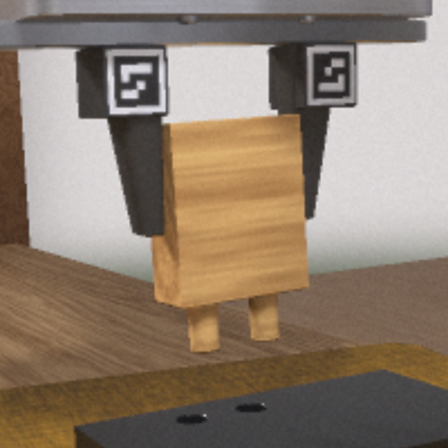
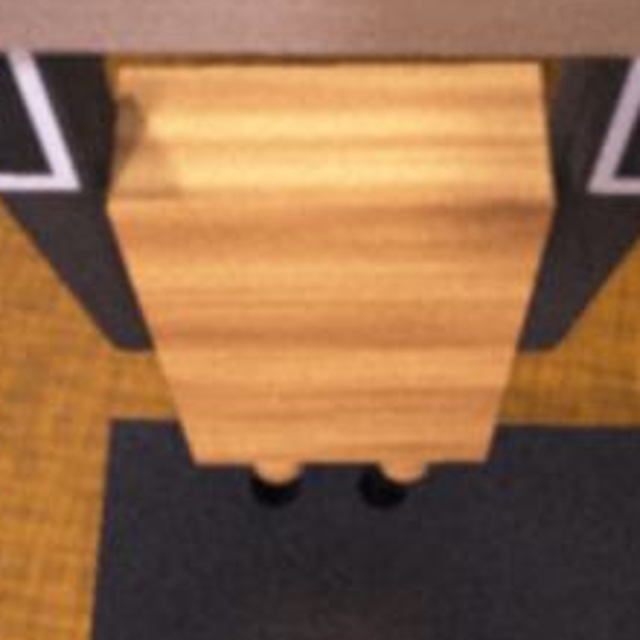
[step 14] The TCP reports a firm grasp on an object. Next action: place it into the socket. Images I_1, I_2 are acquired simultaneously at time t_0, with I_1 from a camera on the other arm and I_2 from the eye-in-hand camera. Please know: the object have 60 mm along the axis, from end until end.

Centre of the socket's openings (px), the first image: [221, 413]
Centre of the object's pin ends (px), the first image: [235, 344]
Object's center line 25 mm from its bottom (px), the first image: [229, 252]
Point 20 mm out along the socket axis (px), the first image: [219, 342]
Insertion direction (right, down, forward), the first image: [0.05, 0.99, 0.15]
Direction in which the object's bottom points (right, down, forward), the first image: [0.07, 0.99, 0.14]
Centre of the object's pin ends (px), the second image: [341, 459]
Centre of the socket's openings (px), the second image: [329, 485]
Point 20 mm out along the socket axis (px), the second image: [328, 427]
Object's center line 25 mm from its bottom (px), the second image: [338, 362]
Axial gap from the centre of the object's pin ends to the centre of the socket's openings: 20.0 mm
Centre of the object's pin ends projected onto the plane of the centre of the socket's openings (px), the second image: [341, 513]
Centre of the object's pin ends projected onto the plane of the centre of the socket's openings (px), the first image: [238, 416]

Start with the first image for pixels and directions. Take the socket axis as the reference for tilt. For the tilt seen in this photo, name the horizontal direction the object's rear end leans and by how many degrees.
Left, 2°

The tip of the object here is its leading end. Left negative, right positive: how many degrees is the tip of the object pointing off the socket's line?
2°

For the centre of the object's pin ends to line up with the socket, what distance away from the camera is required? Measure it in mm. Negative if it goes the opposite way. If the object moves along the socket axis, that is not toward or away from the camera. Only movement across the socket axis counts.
3.6

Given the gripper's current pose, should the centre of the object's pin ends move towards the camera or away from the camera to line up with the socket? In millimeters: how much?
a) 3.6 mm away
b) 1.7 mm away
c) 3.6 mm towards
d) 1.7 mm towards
a

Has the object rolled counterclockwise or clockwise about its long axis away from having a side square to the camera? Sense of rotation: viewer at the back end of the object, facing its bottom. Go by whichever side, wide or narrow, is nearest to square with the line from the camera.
Counterclockwise

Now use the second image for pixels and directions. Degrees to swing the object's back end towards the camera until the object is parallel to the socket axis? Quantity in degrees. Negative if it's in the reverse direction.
1
